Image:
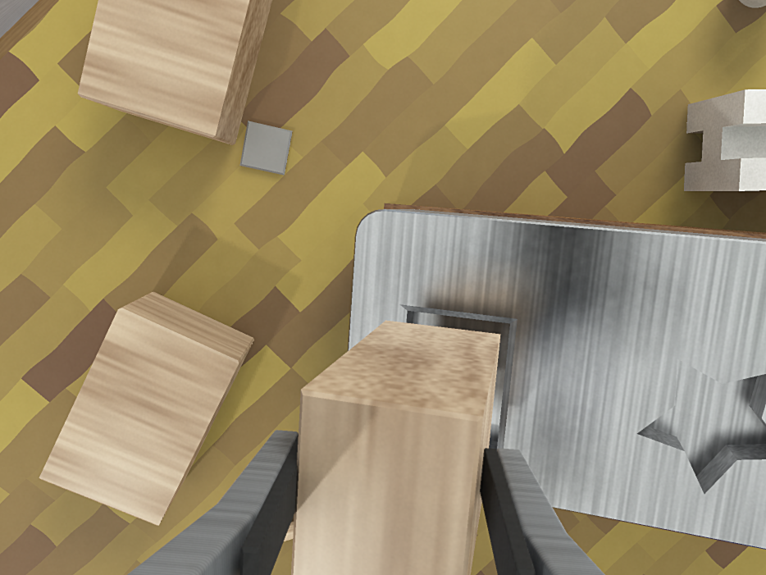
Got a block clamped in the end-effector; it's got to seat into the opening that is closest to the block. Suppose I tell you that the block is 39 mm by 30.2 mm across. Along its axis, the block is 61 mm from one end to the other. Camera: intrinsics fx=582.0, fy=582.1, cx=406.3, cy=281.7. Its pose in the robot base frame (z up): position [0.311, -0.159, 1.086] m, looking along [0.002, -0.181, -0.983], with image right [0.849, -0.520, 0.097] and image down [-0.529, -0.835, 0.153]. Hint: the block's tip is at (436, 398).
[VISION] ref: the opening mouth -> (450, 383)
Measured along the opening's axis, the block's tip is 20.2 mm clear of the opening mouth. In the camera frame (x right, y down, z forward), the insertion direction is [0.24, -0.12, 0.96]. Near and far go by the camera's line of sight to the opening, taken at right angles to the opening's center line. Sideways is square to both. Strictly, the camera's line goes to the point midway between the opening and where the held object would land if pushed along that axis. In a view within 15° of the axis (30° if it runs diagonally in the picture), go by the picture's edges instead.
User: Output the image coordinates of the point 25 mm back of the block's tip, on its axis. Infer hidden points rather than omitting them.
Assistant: (418, 434)
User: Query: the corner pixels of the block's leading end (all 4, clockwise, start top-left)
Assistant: (388, 322), (497, 335), (483, 473), (378, 456)
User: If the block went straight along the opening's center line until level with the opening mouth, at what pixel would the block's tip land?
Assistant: (449, 376)
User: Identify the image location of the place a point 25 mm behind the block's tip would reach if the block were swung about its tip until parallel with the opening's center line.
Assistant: (414, 433)
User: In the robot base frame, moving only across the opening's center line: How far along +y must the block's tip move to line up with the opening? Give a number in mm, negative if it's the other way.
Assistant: -1.8
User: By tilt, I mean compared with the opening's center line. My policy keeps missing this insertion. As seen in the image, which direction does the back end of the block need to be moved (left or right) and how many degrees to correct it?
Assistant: Left, 2 degrees
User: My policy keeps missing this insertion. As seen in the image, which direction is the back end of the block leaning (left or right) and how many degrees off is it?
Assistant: Right, 2 degrees
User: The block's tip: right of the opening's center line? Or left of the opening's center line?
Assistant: left
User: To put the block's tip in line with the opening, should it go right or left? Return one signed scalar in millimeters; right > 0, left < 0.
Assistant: 1.3
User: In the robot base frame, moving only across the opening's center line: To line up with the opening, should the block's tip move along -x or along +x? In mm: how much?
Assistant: 0.7 mm -x
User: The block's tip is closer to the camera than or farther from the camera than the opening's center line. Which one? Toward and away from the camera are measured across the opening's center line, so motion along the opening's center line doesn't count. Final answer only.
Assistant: closer
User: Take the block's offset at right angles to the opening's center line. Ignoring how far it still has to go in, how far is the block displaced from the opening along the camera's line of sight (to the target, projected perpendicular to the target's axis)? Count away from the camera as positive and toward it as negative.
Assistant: -1.5 mm
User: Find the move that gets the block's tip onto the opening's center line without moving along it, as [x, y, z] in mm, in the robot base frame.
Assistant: [-0.7, -1.8, 0.2]
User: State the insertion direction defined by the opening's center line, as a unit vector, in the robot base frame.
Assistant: [0.27, -0.20, -0.94]
